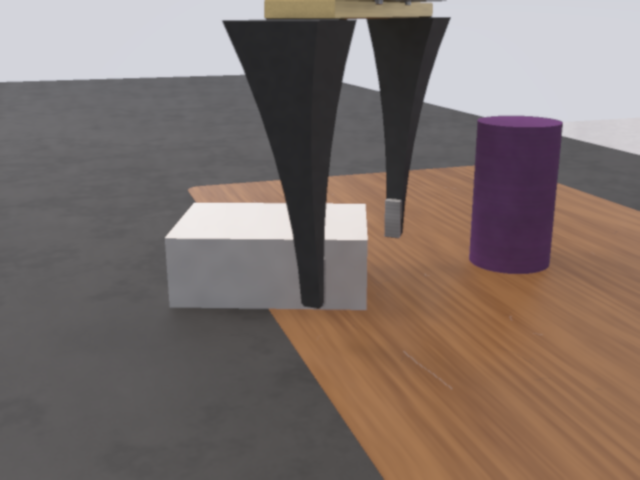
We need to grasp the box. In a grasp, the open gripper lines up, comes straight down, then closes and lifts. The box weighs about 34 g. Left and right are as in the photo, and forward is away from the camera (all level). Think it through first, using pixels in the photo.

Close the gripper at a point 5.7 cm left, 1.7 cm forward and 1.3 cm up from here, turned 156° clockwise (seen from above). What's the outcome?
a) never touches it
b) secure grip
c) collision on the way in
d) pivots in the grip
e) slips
Open fingertips: (236, 201) and (214, 258)
Their height above the table: 2.7 cm
Way in: clear.
The fingers overlap it by 0.3 cm from their tips.
Width at the pads: 5.6 cm
Once gripped, the pads press on it head-on.
Weight: about 34 g
Center of mass: (273, 252), 2.0 cm horizontally from the middle of where it's gripped
The pads can hold that.
Answer: b
